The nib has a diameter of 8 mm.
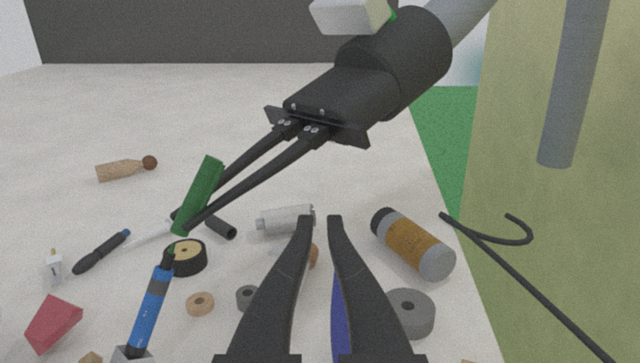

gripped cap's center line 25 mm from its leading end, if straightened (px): [191, 197]
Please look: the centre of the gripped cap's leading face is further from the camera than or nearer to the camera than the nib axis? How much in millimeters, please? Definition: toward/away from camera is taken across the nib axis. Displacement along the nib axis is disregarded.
Can't tell exactly from this view: somewhere between 2 mm nearer and 9 mm further. I'd look again from closer, or from another side.
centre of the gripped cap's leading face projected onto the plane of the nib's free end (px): [175, 242]
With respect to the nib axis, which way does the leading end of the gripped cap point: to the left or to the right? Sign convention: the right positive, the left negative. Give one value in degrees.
-5.6
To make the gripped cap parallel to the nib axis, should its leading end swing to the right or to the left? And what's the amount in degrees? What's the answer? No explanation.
5.6 degrees right
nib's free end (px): [174, 243]
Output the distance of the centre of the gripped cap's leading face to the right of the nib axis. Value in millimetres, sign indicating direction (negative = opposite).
1
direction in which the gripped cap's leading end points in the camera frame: [-0.44, 0.90, 0.03]
